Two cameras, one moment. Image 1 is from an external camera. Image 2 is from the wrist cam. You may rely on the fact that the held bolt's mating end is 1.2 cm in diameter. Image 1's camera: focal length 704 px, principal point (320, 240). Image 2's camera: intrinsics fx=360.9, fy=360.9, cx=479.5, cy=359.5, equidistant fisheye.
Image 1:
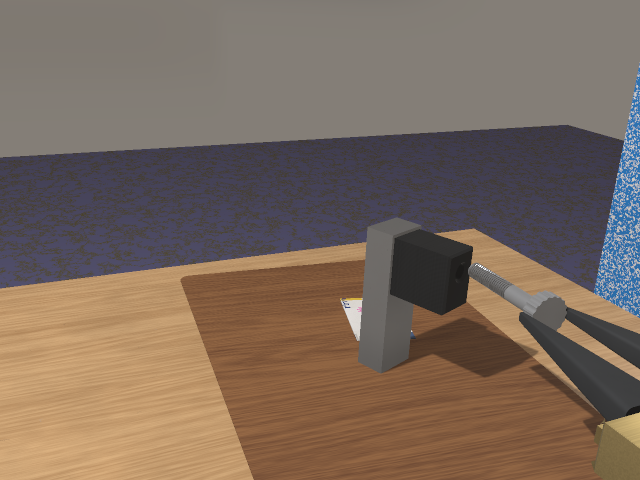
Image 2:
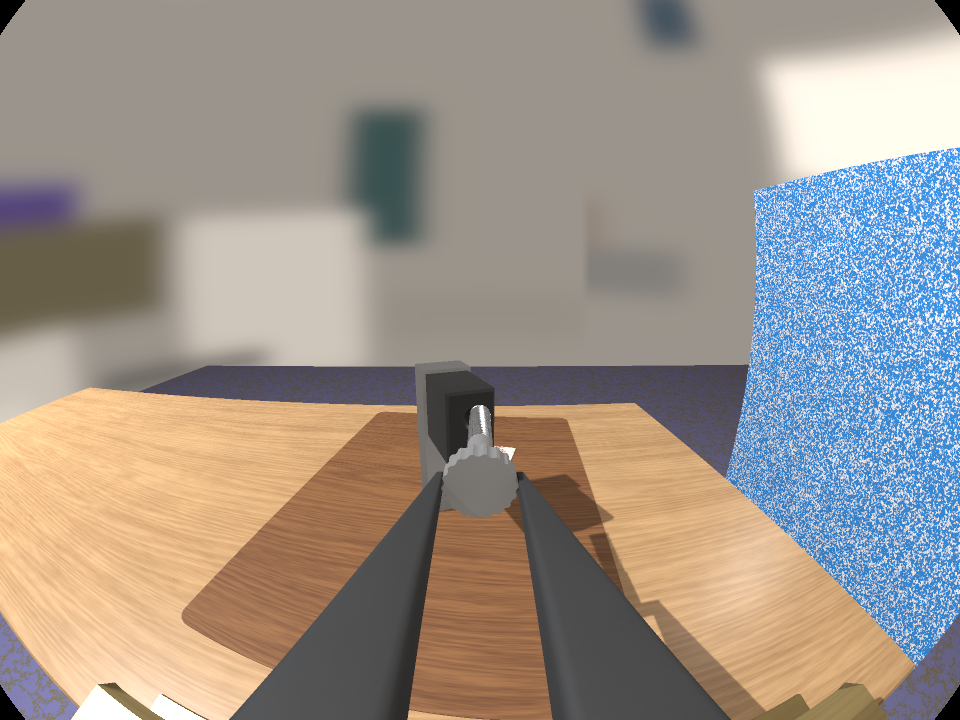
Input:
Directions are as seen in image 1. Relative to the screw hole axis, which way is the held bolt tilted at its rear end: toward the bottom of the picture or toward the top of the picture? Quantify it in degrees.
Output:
9° down

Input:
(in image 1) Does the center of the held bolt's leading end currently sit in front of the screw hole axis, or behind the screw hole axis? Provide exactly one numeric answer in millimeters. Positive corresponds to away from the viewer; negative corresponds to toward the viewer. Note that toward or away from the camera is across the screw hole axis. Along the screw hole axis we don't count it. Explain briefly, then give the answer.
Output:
Image 1: tip at (474, 269), screw hole at (461, 272)
Image 2: tip at (480, 414), screw hole at (474, 417)
Let g be the gap along the axis, d the offset away from image 1's camera, and s the offset downward in image 1
s ≈ -5.1 mm
In image 1 it looks 7.9 mm out along the axis: 0.88 g + 0.47 d = 7.9
In image 2 it looks 0.9 mm out along the axis: 0.49 g + 0.81 d + 0.33 s = 0.9
Solving: g = 10.7 mm, d = -3.3 mm
Final answer: -3.3

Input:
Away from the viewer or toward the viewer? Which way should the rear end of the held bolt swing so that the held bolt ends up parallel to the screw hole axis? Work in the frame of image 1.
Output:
away
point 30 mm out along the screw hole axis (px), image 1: (497, 285)
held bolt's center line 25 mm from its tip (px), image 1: (495, 283)
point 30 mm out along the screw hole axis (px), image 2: (494, 436)
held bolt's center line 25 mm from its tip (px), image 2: (480, 431)
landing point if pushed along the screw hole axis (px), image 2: (473, 408)
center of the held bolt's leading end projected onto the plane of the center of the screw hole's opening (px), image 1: (461, 265)
